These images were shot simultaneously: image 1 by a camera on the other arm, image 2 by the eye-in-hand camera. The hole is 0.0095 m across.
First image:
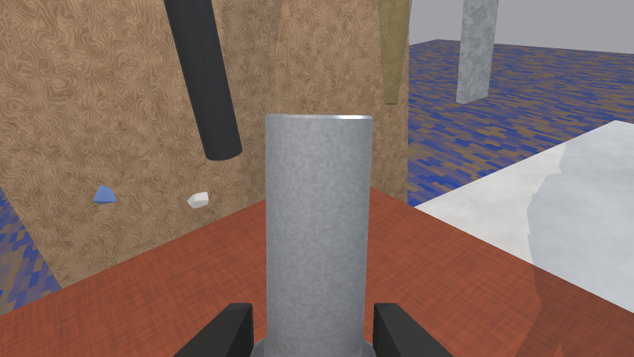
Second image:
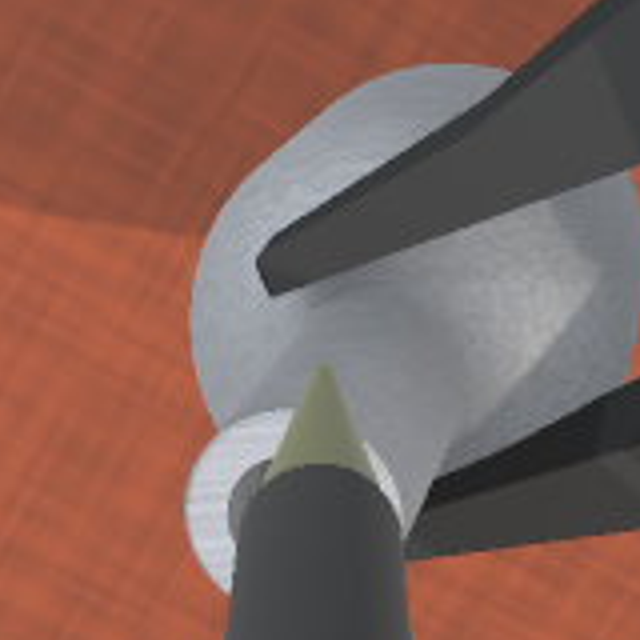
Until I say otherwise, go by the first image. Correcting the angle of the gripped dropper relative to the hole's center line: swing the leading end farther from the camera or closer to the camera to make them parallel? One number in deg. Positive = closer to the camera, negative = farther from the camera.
+11
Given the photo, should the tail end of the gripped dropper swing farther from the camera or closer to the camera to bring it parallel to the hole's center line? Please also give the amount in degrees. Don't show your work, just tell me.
farther, 11°
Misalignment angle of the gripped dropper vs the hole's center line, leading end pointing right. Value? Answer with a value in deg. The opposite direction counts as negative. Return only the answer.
+2
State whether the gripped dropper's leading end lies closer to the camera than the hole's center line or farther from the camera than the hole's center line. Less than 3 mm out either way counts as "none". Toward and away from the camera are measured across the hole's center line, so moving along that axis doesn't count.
closer
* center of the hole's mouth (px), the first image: [319, 114]
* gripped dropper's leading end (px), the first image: [391, 103]
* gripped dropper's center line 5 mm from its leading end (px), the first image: [392, 63]
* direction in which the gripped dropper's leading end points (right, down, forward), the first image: [0.04, 0.93, 0.35]
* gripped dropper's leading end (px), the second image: [323, 376]
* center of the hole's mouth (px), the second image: [291, 519]
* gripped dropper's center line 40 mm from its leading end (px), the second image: [319, 567]
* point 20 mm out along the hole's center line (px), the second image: [227, 622]
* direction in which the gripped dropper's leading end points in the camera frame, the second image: [0.00, -0.23, 0.97]
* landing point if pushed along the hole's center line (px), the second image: [327, 370]
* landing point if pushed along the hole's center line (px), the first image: [390, 116]
